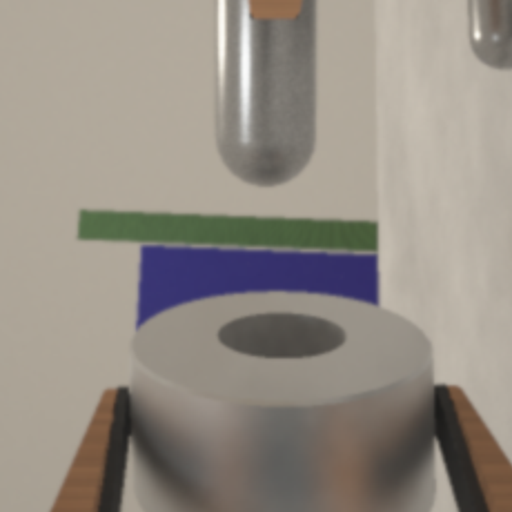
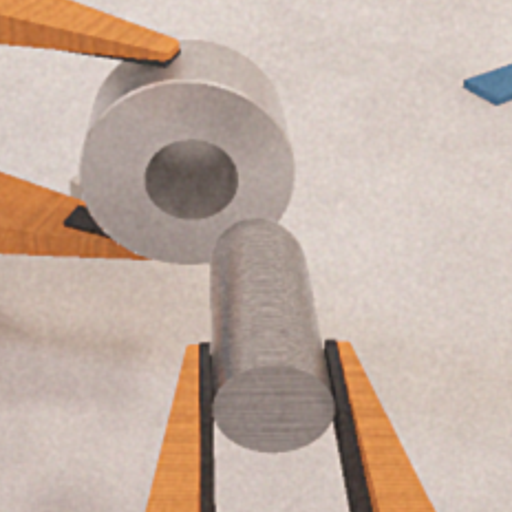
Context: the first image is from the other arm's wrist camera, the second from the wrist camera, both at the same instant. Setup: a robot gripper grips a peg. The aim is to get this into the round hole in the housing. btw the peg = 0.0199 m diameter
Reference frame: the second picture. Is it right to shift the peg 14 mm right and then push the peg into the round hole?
No. That move goes the wrong way. Move the peg 14 mm left. Then push it straight in.
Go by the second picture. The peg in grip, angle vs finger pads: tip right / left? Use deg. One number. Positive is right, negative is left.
0
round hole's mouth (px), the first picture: (281,334)
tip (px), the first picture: (265,185)
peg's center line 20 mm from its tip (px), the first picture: (265,84)
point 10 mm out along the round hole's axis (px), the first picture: (280,279)
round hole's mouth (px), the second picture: (191,180)
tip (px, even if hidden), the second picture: (254,237)
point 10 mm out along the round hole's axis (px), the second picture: (191,204)
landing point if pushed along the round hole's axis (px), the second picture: (247,174)
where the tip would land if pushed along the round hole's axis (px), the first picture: (268,309)
